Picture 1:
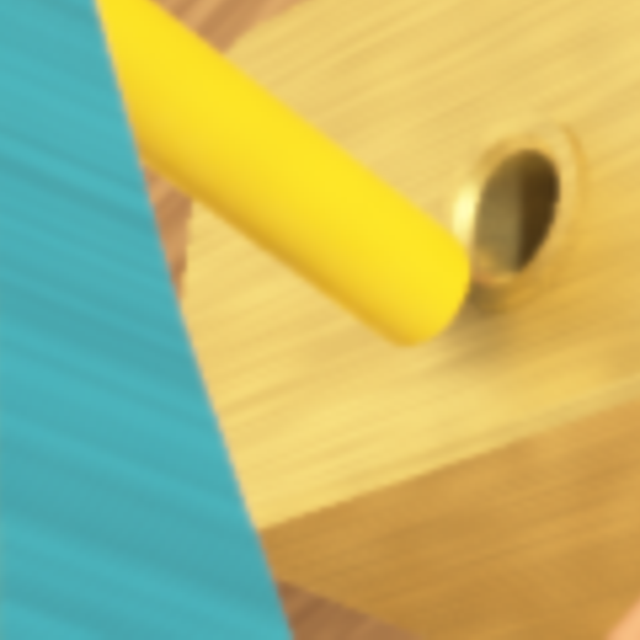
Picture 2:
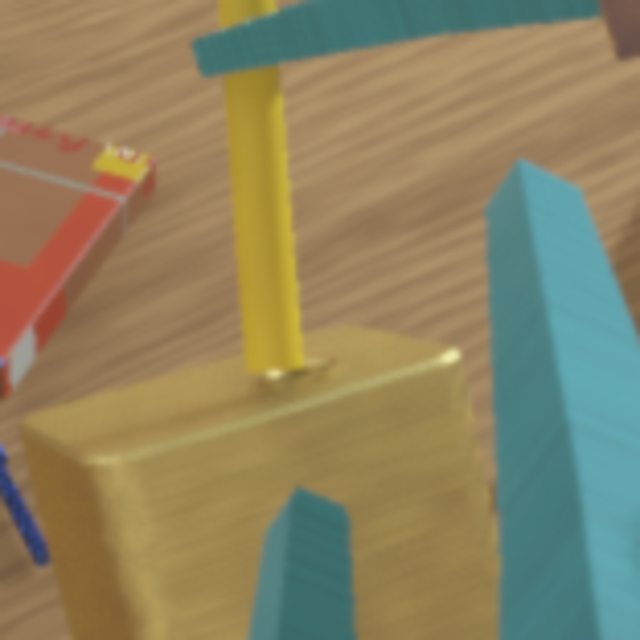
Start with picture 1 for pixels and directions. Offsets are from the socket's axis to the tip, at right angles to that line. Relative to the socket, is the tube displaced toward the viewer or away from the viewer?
Away from the viewer

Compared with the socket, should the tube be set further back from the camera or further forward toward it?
Further forward

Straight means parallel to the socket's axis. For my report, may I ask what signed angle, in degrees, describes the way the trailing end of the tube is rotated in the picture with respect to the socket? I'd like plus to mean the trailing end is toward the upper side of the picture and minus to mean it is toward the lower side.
+9°

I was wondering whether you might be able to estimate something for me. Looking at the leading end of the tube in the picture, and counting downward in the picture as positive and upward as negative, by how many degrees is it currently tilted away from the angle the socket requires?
+9°

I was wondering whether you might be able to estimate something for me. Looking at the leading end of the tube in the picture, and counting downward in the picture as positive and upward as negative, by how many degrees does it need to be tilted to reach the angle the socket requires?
-9°

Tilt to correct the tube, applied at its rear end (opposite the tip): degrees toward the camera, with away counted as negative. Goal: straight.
-6°

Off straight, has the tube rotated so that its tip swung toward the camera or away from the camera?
Away from the camera

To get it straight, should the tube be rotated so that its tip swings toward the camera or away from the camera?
Toward the camera

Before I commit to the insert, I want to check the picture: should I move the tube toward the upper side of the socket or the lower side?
Move it toward the upper side in the picture.

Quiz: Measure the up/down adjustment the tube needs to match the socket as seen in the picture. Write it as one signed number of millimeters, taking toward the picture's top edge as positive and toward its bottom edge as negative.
+7.9 mm

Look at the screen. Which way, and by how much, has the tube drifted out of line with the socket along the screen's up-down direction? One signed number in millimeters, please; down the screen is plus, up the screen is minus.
+7.9 mm
